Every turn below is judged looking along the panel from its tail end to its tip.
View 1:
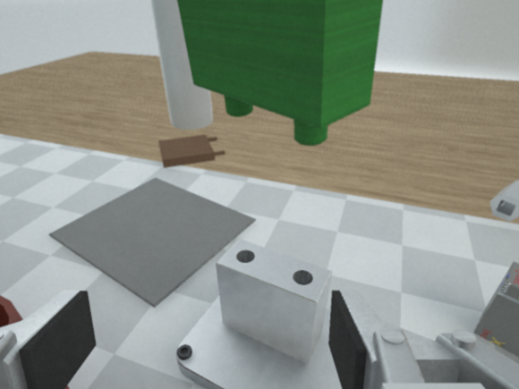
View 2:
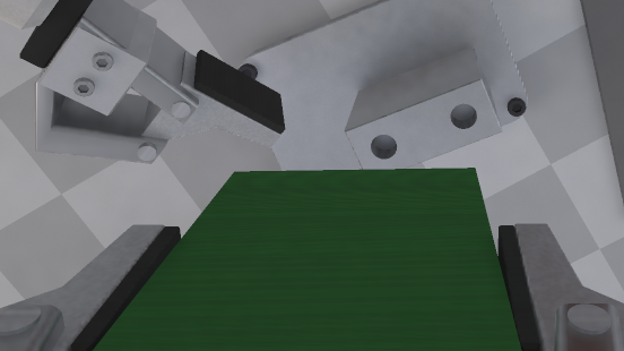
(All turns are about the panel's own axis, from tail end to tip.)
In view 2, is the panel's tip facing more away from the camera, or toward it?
Away
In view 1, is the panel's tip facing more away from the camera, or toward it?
Away
